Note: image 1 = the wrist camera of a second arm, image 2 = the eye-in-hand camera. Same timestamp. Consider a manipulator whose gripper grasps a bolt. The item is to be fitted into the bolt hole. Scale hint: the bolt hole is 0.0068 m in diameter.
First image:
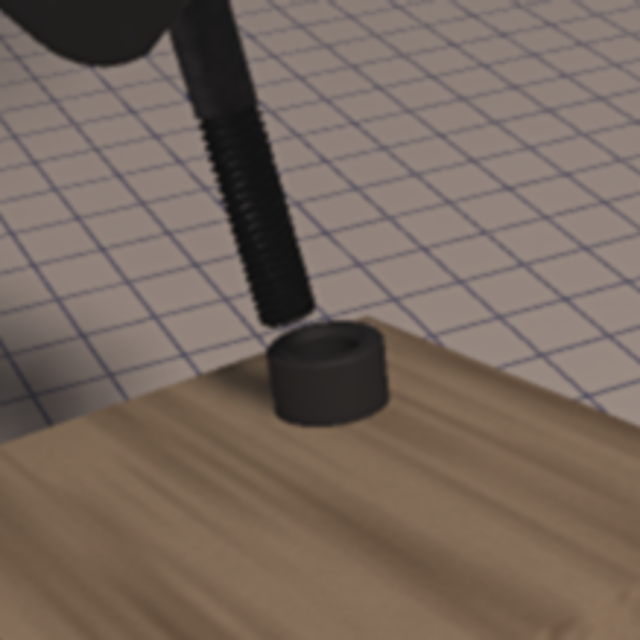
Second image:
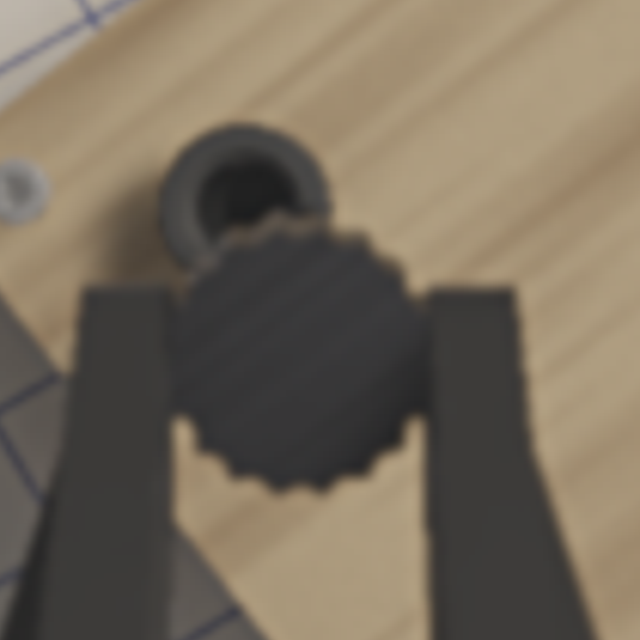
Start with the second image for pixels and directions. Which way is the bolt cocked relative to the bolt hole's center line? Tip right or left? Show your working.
Tip at (299, 246)
30 mm back along its center line: (299, 331)
If it were straight, that would be at (264, 254)
The difference has a component of 33.8 px right
At about 17.97 px/mm, that's 33.8 / 17.97 = 1.9 mm
Its back end leans asin(1.9 / 30) = 4° that way, so its tip points left
Final answer: left

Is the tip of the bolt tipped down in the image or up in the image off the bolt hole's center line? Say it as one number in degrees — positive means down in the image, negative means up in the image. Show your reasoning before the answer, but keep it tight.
Tip at (299, 246)
30 mm back along its center line: (299, 331)
If it were straight, that would be at (264, 254)
The difference has a component of 77.3 px down in the image
At about 18.02 px/mm, that's 77.3 / 18.02 = 4.3 mm
Its back end leans asin(4.3 / 30) = 8° that way, so its tip points up in the image
Final answer: -8

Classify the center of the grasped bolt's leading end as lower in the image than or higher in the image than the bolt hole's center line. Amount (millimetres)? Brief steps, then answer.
Tip at (299, 246), bolt hole at (242, 208)
Gap along the axis ≈ 4.6 mm
Pushed straight in, it lands at (303, 246)
Its miss has a component of 37.9 px down in the image
Scale that way ≈ 14.47 px/mm
Offset = 37.9 / 14.47 = 2.6 mm
Final answer: lower, 2.6 mm

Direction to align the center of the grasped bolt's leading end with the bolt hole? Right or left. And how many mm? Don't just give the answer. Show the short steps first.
Tip at (299, 246), bolt hole at (242, 208)
Gap along the axis ≈ 4.6 mm
Pushed straight in, it lands at (303, 246)
Its miss has a component of 61.0 px right
Scale that way ≈ 14.39 px/mm
Offset = 61.0 / 14.39 = 4.2 mm
Final answer: left, 4.2 mm

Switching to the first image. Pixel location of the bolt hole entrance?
(324, 341)

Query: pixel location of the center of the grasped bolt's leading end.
(288, 314)

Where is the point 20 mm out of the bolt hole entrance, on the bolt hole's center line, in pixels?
(299, 133)

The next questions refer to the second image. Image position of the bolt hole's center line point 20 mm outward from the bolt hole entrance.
(214, 207)

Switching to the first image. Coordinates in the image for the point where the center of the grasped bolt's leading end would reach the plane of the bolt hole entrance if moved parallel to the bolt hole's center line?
(294, 359)
